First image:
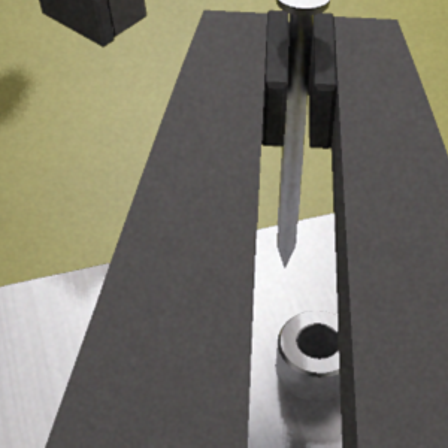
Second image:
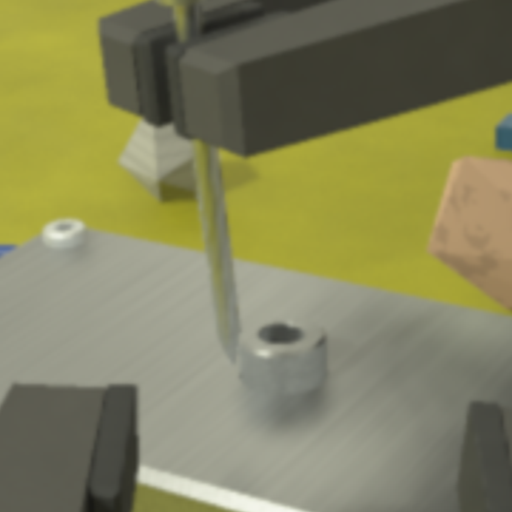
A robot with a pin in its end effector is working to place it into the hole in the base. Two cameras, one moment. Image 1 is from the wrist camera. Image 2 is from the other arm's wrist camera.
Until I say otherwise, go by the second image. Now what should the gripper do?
Tilt the pin's upper end 3.2° to the right and 2.5° further from the camera, pivoting on its lower end. Shift the pin 5.4 mm to the right and 9.5 mm further from the camera. Then guide it straight in.
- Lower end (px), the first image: (284, 267)
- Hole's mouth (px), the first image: (318, 340)
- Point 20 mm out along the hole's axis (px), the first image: (331, 223)
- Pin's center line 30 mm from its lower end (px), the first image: (298, 69)
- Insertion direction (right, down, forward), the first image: [-0.06, 0.78, 0.62]
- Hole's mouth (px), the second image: (282, 333)
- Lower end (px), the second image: (233, 365)
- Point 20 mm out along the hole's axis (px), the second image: (274, 159)
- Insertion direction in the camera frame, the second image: [0.03, 0.84, 0.54]
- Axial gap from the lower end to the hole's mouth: 1.3 mm
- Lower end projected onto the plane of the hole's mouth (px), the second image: (233, 376)
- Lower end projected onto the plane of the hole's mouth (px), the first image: (284, 274)
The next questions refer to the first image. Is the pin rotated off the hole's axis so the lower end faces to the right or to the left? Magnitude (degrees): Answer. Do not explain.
Right, 0.3°
